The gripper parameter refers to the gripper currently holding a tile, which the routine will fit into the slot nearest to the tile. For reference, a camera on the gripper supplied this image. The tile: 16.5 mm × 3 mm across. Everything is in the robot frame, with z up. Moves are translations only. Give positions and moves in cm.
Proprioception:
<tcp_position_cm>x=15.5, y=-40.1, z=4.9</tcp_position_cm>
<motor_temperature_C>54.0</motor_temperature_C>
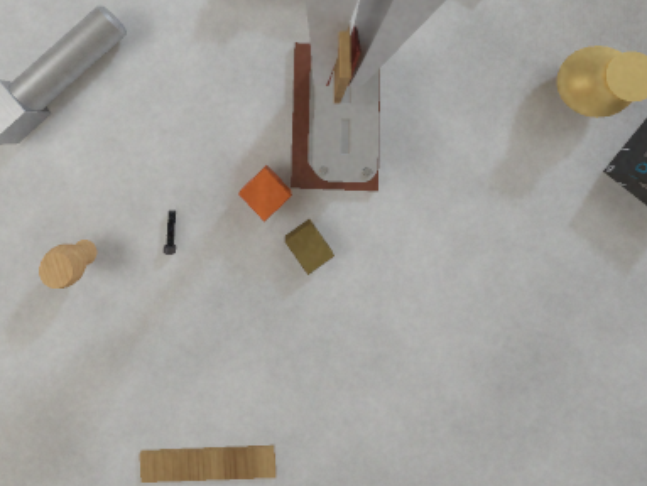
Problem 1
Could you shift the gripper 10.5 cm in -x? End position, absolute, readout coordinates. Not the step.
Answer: x=5.0, y=-40.1, z=4.9
